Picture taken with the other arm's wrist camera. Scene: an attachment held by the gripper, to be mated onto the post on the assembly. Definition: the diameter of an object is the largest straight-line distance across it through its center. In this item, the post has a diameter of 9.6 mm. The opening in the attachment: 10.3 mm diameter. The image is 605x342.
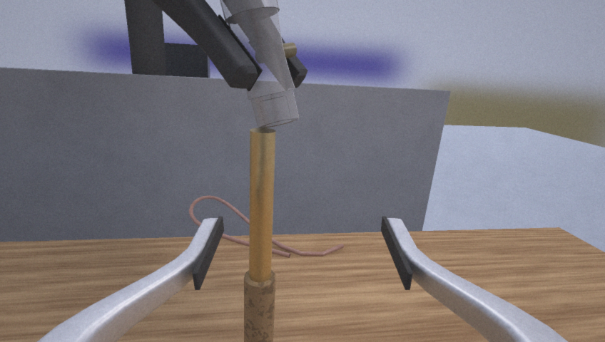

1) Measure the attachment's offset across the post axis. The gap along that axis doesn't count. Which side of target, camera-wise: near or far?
Far.
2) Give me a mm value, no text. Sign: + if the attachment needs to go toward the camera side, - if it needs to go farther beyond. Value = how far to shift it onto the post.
3.4
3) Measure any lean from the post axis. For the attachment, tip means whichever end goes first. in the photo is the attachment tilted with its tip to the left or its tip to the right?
right
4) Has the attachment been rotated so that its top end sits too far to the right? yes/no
no
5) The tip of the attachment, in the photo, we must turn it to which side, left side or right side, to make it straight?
left
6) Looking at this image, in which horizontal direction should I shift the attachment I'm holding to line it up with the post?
To the left.
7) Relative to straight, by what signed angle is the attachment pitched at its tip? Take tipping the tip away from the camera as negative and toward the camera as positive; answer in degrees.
+4.8°
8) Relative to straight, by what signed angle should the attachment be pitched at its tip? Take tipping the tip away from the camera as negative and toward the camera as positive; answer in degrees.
-4.8°
